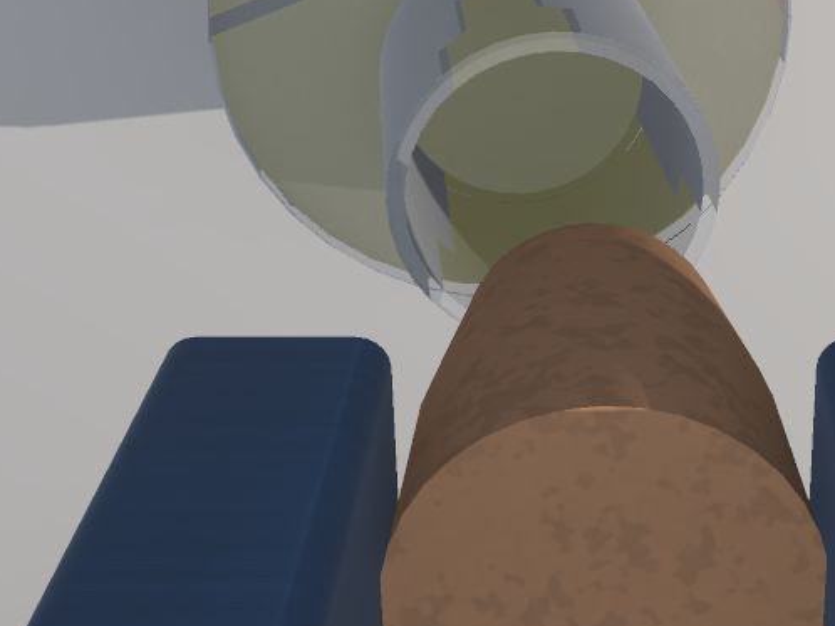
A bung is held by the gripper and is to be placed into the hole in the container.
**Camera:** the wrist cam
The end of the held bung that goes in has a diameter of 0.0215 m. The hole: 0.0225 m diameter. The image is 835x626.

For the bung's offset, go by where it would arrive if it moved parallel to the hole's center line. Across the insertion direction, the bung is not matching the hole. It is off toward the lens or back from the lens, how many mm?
Back from the lens, 3.5 mm.

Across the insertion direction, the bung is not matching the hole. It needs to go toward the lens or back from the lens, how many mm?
Toward the lens, 3.5 mm.

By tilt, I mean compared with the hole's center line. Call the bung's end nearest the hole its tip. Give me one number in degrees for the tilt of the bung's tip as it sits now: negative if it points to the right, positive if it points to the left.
-5.9°

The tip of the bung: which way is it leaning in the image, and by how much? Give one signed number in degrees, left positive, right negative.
-5.9°
